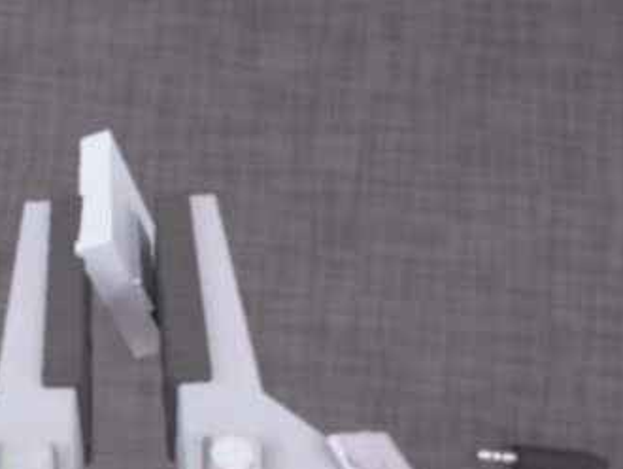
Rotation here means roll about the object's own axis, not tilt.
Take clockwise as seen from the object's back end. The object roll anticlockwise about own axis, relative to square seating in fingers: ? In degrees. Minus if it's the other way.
+19
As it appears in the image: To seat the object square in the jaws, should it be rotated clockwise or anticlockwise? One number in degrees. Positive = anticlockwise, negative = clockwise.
-19
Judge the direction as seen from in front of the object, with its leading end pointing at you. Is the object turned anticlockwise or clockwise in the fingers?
Clockwise
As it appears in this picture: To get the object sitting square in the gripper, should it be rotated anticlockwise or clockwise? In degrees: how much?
Clockwise, 19°
